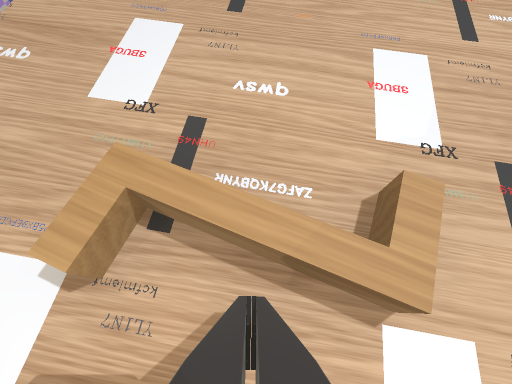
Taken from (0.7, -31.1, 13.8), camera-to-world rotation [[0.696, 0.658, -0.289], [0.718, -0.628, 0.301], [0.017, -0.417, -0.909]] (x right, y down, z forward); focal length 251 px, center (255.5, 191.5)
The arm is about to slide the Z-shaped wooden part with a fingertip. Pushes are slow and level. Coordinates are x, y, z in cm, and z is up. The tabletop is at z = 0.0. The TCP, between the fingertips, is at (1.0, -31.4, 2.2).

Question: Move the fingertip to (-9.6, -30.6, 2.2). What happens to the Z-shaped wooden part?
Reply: It slides, and turns clockwise by about 15° (seen from above).

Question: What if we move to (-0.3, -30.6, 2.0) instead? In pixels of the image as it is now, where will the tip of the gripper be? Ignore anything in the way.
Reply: (243, 279)

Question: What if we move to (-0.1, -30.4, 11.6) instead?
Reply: (248, 180)

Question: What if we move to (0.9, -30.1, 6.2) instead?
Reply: (281, 283)

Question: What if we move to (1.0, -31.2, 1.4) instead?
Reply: (254, 311)
